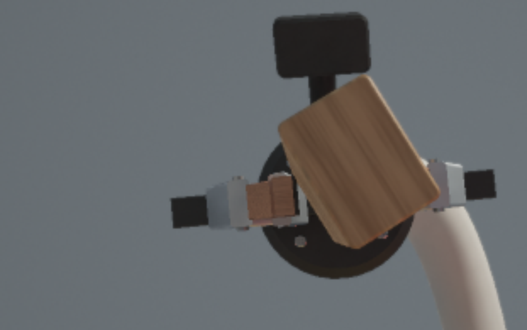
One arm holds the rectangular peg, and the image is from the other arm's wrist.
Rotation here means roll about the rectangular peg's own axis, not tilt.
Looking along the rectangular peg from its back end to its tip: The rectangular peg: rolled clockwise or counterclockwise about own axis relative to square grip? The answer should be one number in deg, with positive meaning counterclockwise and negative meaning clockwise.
-26

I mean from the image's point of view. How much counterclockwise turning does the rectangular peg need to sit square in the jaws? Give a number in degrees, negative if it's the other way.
-26

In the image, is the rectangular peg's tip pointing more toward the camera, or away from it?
toward
